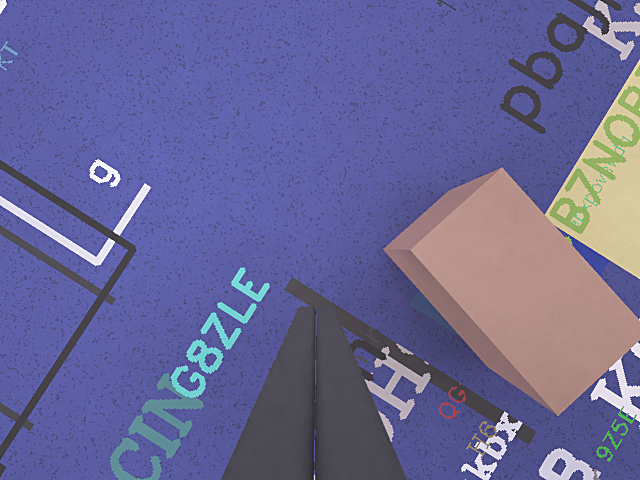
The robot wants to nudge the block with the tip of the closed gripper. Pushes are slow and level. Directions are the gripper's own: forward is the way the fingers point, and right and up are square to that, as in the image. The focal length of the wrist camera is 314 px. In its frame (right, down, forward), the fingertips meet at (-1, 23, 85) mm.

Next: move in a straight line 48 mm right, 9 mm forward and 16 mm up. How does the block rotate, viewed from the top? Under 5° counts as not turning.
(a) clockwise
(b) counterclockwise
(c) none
a

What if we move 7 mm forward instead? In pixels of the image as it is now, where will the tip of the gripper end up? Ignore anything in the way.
(316, 307)
